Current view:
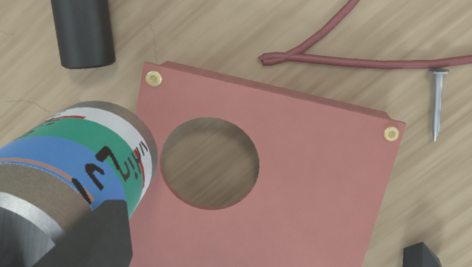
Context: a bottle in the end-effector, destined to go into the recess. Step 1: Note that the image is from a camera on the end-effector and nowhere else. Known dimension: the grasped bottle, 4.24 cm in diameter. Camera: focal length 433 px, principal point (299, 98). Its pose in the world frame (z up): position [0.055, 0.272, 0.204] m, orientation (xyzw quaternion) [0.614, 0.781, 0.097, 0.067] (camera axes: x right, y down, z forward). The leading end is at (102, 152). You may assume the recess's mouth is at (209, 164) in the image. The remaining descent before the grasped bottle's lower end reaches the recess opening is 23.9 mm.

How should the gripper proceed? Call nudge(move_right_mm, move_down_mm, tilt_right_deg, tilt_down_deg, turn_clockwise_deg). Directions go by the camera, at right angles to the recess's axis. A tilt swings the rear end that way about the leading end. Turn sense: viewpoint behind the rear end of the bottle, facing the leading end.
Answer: nudge(35.6, 14.8, -3, -1, 0)
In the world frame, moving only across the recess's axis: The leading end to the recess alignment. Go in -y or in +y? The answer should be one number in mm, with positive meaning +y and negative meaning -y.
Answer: +38.0
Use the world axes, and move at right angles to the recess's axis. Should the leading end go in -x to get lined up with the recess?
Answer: No
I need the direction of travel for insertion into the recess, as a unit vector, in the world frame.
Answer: [0.00, 0.00, -1.00]
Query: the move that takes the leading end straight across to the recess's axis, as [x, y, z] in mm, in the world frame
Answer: [5.9, 38.0, 0.0]
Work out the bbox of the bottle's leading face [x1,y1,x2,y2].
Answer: [49, 104, 153, 198]
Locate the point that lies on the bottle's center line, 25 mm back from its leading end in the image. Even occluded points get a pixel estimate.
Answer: (74, 181)
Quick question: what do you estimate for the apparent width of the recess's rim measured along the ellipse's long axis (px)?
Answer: 100
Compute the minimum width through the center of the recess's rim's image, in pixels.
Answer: 92
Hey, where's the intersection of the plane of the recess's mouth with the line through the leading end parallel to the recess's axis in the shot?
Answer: (126, 133)
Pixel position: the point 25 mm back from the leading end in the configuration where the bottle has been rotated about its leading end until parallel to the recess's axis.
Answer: (69, 180)
